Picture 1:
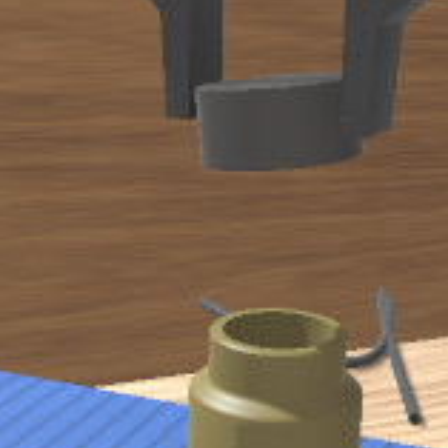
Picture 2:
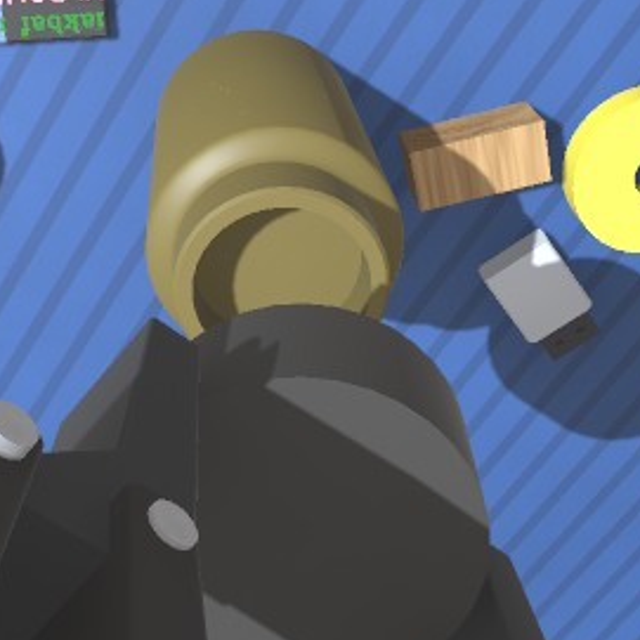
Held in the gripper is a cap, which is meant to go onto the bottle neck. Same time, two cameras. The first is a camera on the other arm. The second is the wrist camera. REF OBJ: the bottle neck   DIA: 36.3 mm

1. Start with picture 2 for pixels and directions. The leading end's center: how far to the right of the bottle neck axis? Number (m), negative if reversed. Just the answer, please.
-0.0010

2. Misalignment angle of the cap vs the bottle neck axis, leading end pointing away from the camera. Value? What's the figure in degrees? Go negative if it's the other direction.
5

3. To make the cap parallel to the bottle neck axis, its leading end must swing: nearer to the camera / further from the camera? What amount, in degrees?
Nearer, 5°

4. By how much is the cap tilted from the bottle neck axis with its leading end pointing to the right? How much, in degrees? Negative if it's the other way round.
5

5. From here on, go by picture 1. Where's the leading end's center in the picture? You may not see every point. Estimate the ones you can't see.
(282, 158)

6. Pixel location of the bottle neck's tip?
(278, 329)

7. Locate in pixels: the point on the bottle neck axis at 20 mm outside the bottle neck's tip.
(282, 256)

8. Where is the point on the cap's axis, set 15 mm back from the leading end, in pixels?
(278, 100)

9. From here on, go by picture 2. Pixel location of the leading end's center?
(301, 452)

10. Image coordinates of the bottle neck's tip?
(281, 290)

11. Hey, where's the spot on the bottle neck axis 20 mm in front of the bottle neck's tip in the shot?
(292, 351)

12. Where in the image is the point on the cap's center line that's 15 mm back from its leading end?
(299, 520)

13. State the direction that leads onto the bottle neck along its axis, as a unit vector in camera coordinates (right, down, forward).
[-0.04, -0.43, 0.90]

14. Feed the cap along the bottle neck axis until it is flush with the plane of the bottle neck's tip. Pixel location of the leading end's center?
(276, 290)

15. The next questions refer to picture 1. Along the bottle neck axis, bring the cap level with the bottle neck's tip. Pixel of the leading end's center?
(275, 329)

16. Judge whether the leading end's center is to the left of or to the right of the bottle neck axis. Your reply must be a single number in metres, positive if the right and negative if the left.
-0.0010

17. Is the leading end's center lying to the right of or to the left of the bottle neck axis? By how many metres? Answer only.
Left, 0.0010 m
